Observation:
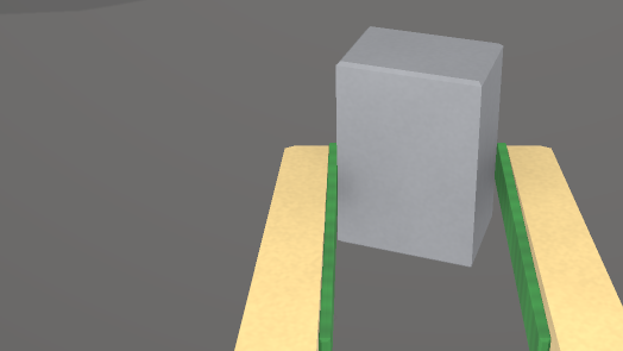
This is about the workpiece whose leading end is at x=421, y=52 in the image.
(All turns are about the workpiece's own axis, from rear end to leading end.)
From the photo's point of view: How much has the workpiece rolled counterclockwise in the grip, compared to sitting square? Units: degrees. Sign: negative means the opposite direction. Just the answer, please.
-19
